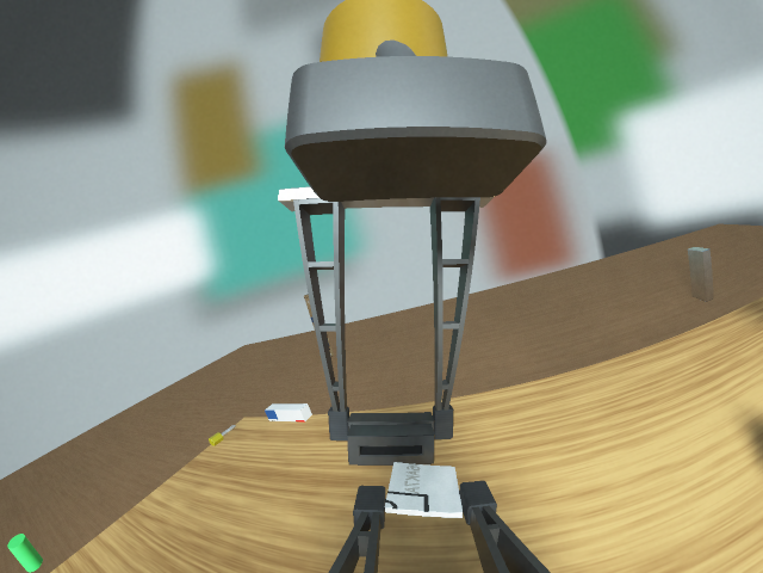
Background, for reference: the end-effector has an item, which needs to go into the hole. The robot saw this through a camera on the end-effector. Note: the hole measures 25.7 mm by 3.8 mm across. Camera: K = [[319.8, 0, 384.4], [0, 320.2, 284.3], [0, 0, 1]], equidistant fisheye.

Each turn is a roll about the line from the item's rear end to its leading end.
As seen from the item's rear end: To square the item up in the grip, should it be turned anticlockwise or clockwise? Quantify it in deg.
Anticlockwise, 6°

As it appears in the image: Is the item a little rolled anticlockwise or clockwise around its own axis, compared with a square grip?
Clockwise

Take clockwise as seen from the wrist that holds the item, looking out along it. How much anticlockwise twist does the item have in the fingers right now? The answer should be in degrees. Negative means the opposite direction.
-6

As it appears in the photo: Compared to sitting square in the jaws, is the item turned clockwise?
Yes
